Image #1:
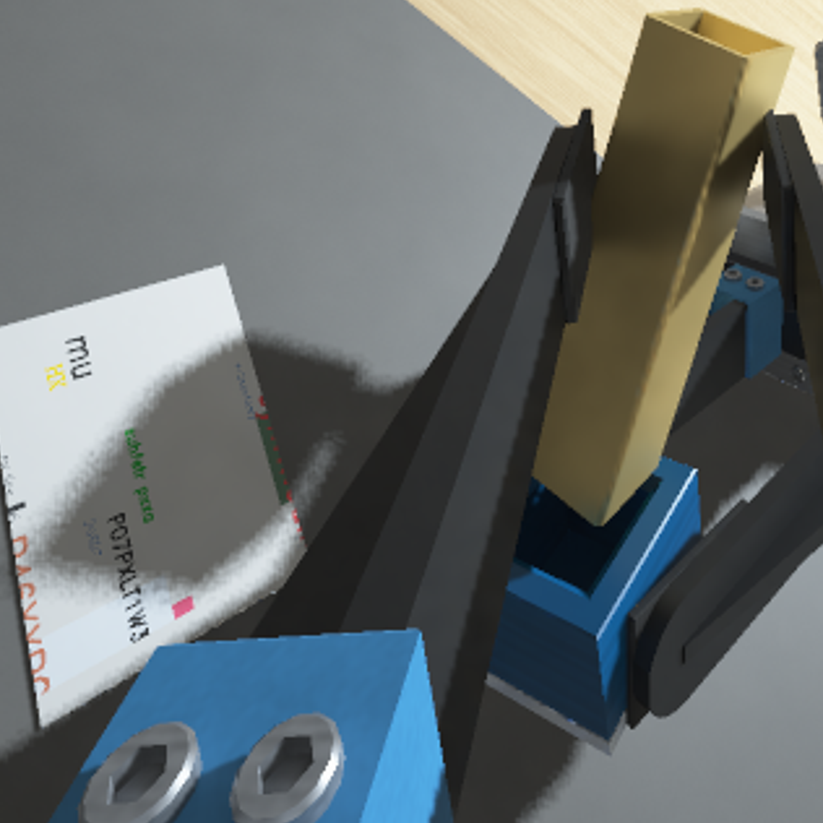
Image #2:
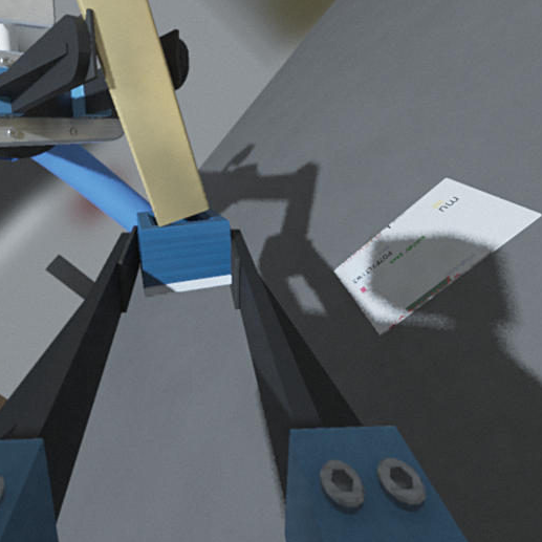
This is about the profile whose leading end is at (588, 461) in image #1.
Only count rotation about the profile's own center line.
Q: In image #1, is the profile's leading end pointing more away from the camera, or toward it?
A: Away

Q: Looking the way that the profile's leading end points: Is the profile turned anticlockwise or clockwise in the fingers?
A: Clockwise
